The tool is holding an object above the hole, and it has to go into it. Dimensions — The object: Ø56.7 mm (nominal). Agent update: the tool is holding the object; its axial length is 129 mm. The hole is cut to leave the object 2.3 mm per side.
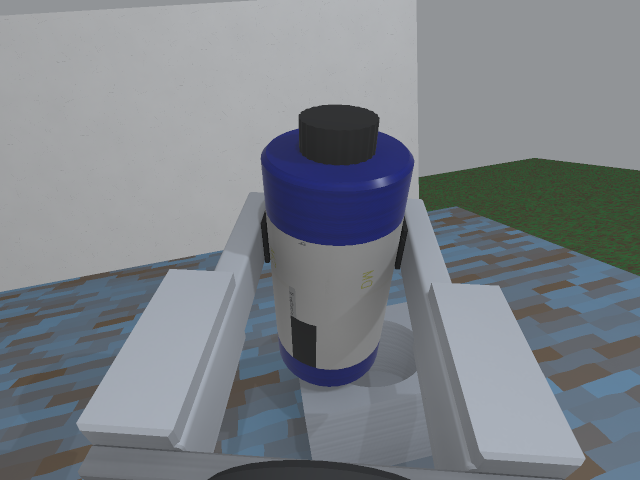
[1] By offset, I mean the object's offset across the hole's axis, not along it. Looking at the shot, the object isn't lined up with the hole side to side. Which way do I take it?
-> Right
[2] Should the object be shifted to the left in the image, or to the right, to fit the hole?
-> It should be shifted to the right.
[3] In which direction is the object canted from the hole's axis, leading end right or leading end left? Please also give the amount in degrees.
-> Left, 7.4°
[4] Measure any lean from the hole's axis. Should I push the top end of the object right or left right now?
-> Left
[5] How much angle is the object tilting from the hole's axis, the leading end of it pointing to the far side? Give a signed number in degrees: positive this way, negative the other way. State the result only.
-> 16.8
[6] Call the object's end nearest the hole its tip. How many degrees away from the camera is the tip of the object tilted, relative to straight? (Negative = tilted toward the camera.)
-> 16.8°
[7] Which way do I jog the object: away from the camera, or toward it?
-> away
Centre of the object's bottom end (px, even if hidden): (328, 342)
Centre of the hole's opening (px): (371, 348)
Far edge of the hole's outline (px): (365, 319)
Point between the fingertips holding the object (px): (334, 214)
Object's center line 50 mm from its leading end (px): (331, 279)
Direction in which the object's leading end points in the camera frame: [-0.01, 0.79, 0.61]
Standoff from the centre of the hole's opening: 11.9 mm
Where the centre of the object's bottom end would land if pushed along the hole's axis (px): (330, 358)
